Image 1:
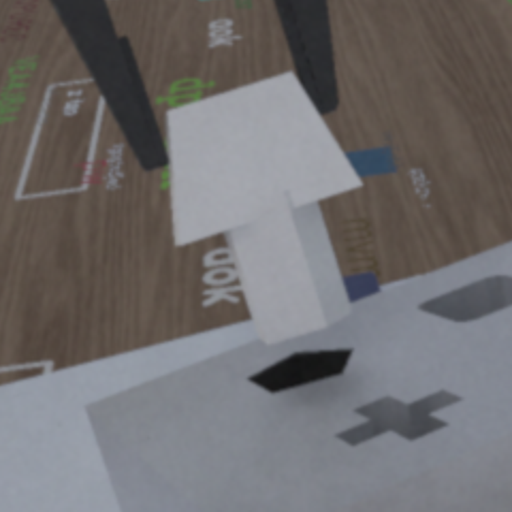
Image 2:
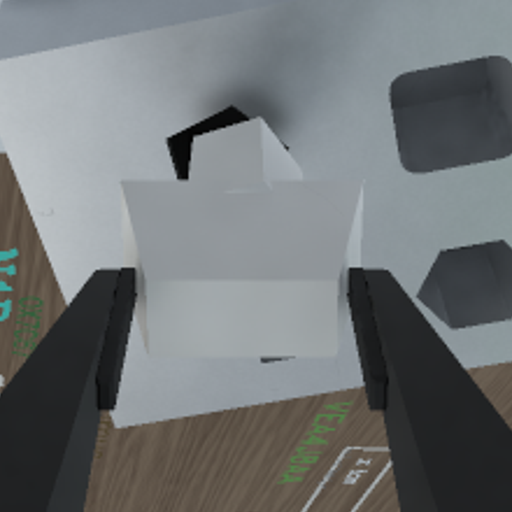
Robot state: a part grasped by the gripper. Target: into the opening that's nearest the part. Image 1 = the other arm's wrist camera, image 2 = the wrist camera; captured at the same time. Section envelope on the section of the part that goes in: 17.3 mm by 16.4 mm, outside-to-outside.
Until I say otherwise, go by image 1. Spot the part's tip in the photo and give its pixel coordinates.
(303, 329)
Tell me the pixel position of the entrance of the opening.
(302, 368)
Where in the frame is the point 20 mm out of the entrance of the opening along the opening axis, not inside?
(272, 258)
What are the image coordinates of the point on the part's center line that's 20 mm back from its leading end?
(267, 217)
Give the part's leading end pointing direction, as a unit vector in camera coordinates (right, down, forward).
[0.31, 0.93, 0.20]
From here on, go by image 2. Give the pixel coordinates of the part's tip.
(242, 167)
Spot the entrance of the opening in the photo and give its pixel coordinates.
(225, 160)
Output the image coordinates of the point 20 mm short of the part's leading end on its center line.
(242, 229)
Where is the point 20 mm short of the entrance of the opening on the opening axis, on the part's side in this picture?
(227, 241)
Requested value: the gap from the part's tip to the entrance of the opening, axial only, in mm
5.8
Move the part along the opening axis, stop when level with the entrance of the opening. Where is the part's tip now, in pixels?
(241, 145)
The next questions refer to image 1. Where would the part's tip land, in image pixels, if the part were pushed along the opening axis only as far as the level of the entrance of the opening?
(311, 360)
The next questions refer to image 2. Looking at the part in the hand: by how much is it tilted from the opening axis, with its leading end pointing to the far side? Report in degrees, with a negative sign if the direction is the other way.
10.8
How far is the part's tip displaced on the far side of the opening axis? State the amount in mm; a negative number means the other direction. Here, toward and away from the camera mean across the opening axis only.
-2.7
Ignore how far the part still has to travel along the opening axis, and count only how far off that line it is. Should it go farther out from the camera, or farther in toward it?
Farther out from the camera, 2.7 mm.
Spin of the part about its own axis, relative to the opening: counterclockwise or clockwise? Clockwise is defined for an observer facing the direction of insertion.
Clockwise
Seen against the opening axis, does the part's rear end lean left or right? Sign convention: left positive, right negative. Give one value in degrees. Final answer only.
1.2
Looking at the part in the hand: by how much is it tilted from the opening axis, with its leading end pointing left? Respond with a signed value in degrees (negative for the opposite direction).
-1.2
